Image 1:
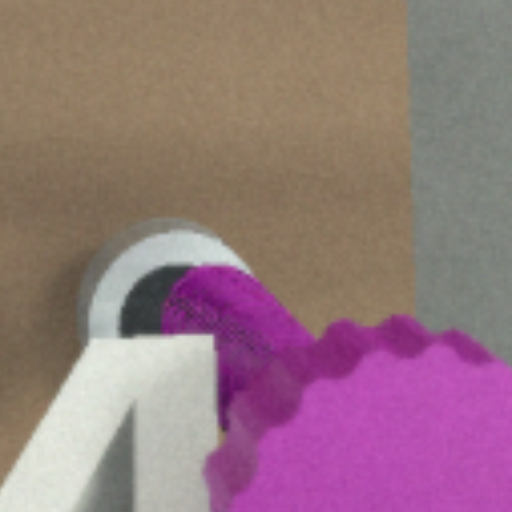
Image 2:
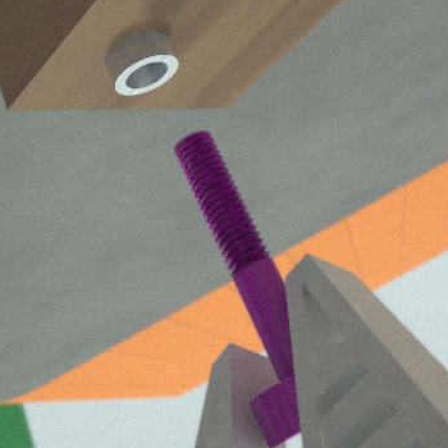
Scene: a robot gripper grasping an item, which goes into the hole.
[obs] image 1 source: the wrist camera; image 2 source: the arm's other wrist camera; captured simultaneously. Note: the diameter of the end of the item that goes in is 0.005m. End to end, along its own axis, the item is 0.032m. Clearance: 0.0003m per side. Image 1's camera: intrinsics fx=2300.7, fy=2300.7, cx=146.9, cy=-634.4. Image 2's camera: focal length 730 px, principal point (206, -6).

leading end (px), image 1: (215, 321)
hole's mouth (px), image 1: (177, 326)
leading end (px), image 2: (191, 141)
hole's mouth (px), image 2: (147, 75)
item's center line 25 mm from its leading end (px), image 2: (291, 350)
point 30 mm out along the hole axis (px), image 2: (254, 310)
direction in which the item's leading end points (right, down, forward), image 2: [-0.42, -0.75, 0.51]
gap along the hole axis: 10 mm
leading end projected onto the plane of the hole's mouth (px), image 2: (160, 75)
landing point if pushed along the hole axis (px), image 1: (174, 275)
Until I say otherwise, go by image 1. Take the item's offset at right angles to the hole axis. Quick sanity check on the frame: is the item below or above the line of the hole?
Above
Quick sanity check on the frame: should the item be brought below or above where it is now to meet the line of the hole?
Below
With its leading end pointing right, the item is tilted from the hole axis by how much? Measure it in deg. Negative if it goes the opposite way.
0
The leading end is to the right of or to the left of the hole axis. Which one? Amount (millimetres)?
0 mm
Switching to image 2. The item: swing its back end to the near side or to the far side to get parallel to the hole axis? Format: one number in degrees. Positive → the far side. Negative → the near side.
0
